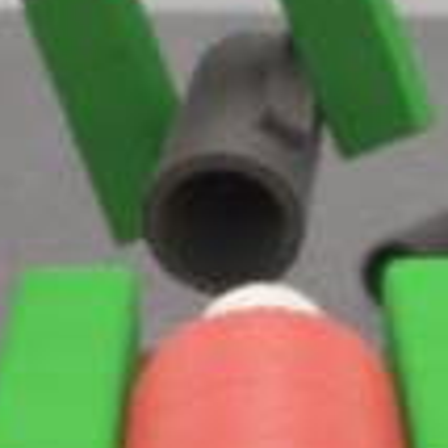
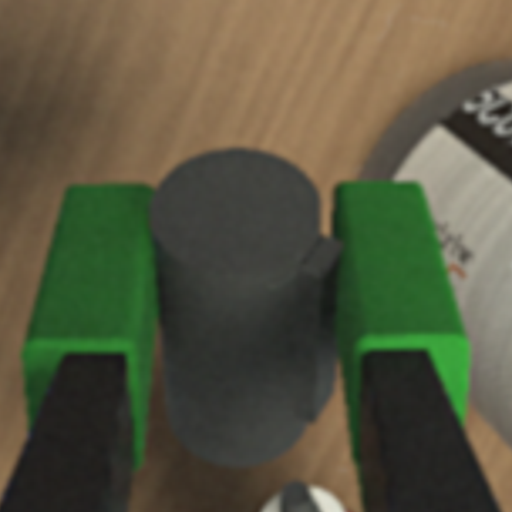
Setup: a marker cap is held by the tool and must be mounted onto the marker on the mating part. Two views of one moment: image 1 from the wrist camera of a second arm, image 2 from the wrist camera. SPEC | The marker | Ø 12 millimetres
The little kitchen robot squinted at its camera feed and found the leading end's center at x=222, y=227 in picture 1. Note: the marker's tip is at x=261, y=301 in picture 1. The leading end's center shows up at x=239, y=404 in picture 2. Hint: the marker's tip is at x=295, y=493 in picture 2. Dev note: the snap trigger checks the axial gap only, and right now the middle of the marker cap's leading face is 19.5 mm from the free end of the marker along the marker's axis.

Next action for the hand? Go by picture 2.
Swing the marker cap's rear end 7.4° left, pivoting on its leading end. Shift the marker cap 4 mm right and 1 mm closer to the camera. Then guide it straight on.
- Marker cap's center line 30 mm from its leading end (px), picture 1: x=257, y=104
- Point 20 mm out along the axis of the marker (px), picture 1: x=259, y=207
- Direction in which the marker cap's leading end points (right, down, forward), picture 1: [-0.07, 0.45, -0.89]
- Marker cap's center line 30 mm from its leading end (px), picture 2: x=236, y=225
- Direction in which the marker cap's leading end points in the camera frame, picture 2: [0.00, 0.70, 0.71]
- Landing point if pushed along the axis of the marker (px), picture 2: x=262, y=494
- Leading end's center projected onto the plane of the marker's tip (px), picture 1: x=220, y=321

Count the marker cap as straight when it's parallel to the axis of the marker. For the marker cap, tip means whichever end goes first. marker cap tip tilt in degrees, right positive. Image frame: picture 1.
-6.8

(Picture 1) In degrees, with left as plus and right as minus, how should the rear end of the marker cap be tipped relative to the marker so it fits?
+6.8°
